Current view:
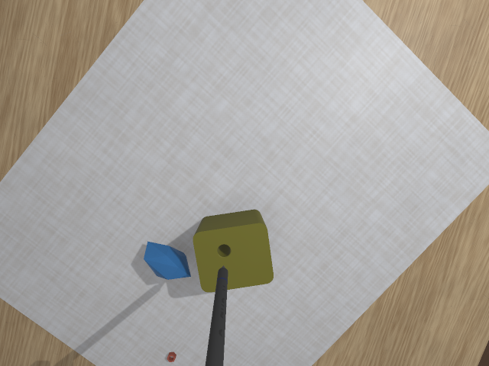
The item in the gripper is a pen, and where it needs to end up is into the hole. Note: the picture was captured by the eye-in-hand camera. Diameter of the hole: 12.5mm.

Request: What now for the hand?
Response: It's lined up and straight, so guide it straight in.
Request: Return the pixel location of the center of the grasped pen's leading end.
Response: (223, 265)
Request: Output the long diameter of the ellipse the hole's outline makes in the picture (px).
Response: 13 px
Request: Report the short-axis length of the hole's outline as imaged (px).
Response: 12 px
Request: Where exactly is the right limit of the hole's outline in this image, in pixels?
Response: (230, 251)
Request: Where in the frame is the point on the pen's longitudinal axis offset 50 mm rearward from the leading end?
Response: (220, 301)
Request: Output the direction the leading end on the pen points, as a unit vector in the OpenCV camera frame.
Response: [-0.03, -0.12, 0.99]
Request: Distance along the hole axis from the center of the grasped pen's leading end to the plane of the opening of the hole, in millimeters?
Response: 31.8 mm
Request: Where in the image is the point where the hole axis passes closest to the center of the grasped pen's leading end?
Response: (222, 265)
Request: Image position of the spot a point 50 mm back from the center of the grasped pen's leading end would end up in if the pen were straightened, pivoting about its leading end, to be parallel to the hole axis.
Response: (220, 301)
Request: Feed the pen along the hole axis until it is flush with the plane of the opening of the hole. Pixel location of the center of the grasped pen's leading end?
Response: (225, 251)
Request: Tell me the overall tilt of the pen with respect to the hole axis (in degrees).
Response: 0 degrees
